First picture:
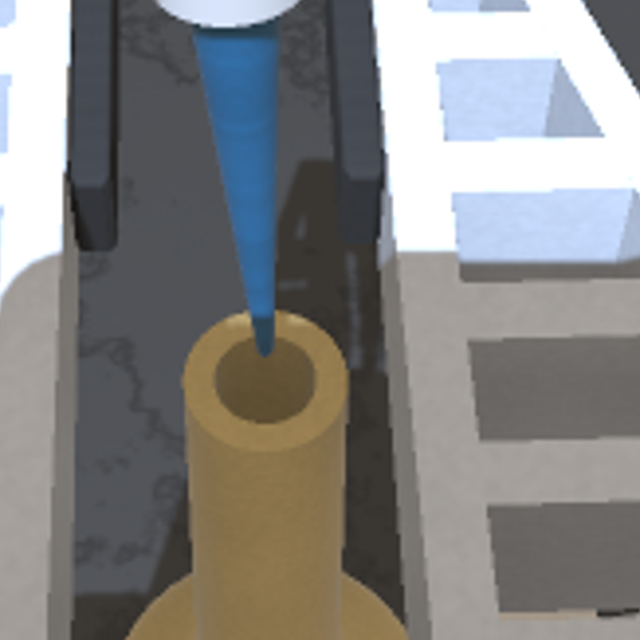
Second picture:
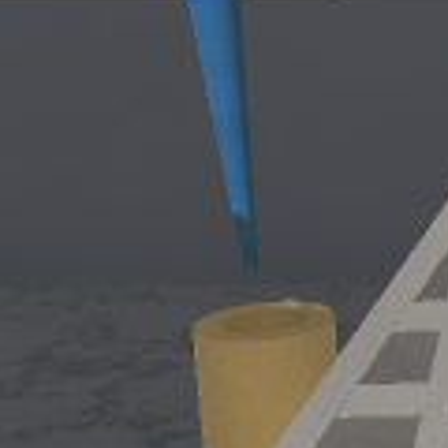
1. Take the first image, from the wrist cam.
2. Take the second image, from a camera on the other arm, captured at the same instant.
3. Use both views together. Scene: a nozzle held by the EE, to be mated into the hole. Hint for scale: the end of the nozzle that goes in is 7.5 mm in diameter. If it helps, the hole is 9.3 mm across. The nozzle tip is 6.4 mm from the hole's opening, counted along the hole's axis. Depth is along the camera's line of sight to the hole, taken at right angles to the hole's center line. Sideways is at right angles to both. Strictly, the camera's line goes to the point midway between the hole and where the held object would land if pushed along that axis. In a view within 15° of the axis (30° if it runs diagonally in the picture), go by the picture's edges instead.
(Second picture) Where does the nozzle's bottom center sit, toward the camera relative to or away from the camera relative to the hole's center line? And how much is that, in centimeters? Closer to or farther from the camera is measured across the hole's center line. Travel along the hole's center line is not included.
toward, 0.10 cm
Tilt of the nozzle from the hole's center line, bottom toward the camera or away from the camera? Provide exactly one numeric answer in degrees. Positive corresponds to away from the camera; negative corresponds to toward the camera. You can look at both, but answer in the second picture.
-1.3
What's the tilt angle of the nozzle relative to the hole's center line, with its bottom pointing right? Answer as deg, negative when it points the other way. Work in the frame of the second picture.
2.4
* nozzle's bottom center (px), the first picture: (265, 349)
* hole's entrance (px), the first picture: (265, 379)
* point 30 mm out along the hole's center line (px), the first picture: (263, 163)
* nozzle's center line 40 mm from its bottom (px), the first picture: (237, 41)
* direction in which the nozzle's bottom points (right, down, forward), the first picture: [0.06, 0.76, 0.64]
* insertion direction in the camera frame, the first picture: [0.02, 0.77, 0.64]
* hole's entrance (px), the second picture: (264, 320)
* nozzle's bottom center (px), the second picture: (251, 268)
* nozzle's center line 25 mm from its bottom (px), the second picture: (221, 43)
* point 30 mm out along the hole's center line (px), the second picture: (241, 55)
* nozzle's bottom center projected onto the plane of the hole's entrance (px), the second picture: (256, 324)
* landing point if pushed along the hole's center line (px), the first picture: (265, 391)
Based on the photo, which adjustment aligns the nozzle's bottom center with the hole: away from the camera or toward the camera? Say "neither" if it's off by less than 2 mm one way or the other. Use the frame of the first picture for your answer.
neither
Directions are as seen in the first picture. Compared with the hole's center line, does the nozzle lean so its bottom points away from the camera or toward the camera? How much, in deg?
away, 0.5°
